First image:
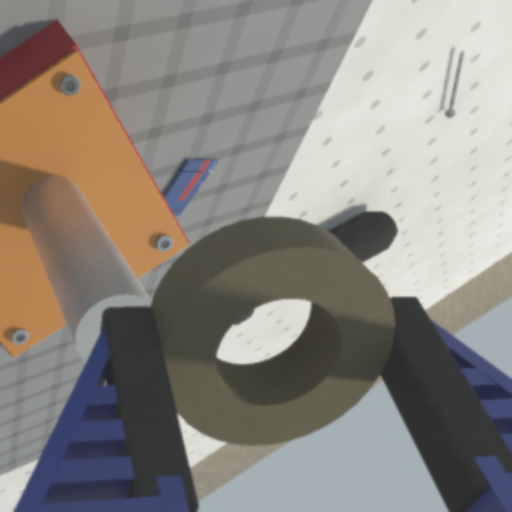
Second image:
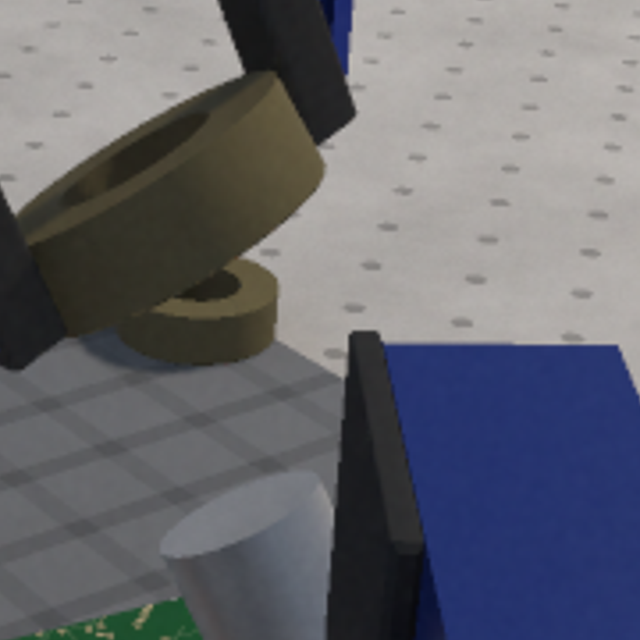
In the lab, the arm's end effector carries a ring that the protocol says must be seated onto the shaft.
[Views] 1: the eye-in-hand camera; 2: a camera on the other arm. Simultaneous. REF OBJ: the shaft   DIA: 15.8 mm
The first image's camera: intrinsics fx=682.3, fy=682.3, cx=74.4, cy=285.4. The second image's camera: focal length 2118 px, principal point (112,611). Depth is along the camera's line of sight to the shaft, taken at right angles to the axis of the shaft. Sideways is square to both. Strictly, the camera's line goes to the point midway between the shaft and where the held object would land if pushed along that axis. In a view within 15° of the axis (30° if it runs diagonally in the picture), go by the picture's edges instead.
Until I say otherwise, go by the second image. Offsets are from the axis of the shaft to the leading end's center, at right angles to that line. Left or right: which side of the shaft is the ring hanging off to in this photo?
right
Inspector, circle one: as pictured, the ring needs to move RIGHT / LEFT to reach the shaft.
Left
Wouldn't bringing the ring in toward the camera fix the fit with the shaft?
Yes
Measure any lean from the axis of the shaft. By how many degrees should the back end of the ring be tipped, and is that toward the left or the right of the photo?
6°, toward the right.
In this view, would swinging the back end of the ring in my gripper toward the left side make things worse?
Yes
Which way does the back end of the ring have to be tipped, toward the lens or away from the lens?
Away from the lens
